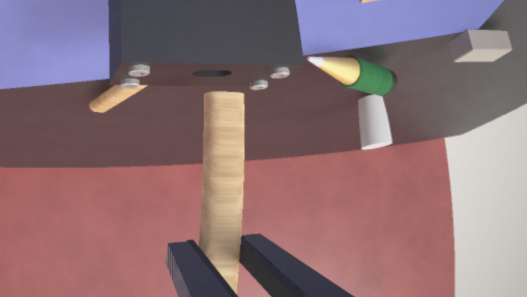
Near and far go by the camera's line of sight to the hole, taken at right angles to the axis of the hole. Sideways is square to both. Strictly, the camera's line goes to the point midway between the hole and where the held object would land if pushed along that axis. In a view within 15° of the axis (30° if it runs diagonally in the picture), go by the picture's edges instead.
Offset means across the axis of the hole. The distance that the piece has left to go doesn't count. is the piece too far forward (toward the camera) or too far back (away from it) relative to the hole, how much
too far forward, 4.0 mm

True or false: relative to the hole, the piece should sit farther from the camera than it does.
True

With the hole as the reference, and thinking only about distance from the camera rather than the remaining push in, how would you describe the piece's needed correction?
Further from the camera

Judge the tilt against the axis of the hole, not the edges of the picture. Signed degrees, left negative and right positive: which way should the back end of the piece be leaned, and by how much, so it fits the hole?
+3°

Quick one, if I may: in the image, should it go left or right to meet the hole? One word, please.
left

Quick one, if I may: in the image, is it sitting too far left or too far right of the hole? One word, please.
right
